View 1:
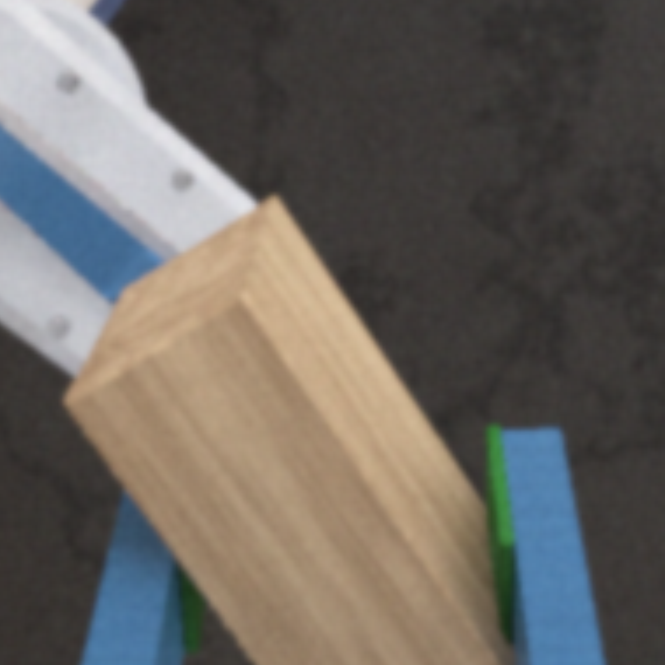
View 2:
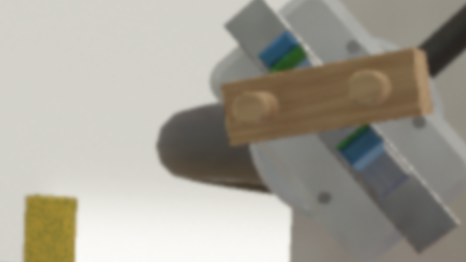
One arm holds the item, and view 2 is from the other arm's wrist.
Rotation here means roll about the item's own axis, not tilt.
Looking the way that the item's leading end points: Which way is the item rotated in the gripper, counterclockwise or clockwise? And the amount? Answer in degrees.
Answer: Counterclockwise, 31°

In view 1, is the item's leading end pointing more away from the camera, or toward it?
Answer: Away
